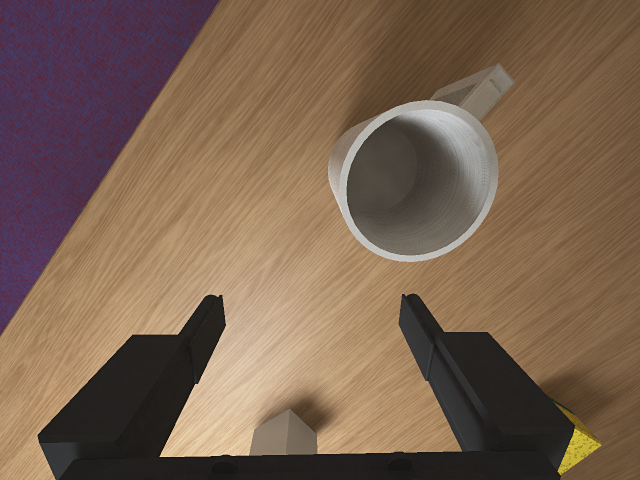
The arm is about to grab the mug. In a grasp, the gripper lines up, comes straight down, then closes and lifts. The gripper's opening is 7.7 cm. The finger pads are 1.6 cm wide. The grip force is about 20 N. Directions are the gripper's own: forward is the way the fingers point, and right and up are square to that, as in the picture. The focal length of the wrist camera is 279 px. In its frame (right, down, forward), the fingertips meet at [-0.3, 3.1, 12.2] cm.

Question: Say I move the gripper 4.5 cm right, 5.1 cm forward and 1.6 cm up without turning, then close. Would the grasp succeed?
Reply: No.

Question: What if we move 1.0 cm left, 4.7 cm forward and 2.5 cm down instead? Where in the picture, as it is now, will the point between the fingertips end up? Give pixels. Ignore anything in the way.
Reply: [297, 301]

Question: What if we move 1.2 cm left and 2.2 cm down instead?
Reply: [287, 351]

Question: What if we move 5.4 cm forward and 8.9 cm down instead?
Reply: [312, 373]

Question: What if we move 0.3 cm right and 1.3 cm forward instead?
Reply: [319, 294]

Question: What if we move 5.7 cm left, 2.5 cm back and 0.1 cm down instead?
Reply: [150, 352]

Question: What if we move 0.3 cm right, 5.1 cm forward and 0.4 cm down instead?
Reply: [317, 269]

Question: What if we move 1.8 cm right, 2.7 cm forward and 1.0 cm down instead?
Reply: [345, 298]

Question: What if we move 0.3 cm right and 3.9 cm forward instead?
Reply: [318, 271]
